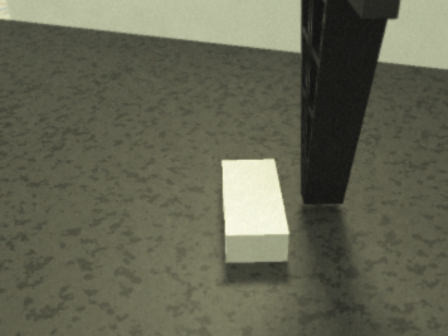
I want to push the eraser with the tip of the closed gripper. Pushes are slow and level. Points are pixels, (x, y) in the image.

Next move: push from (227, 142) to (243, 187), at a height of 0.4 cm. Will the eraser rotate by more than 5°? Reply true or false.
false
